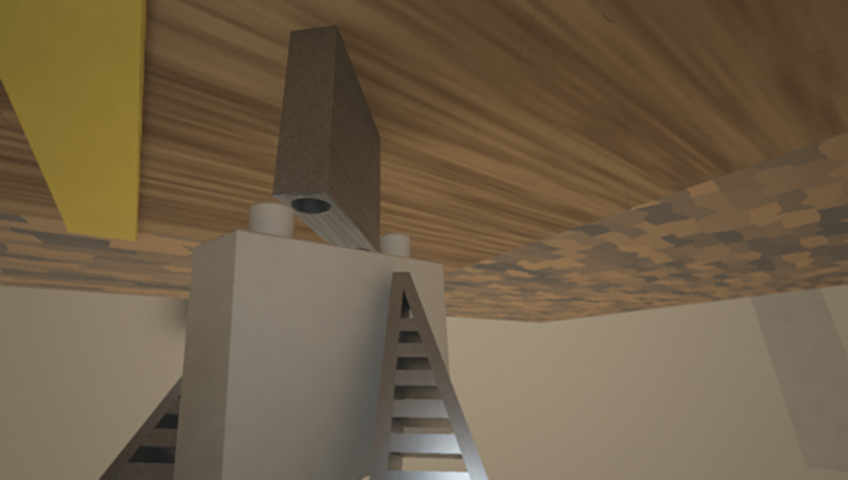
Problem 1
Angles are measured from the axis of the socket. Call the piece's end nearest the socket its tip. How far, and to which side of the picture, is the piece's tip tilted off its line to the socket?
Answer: 2° to the left

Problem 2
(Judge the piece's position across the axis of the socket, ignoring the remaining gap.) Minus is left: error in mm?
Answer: 1.2 mm

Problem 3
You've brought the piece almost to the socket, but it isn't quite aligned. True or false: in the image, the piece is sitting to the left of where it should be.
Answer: False

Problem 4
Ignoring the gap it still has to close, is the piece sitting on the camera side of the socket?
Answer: Yes

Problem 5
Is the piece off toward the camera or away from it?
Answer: toward

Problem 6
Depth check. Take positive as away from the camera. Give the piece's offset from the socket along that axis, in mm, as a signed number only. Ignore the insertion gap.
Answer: -13.5

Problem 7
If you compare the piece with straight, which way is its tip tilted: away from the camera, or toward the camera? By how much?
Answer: Toward the camera, 6 degrees

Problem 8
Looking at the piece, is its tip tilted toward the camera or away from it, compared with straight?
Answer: toward
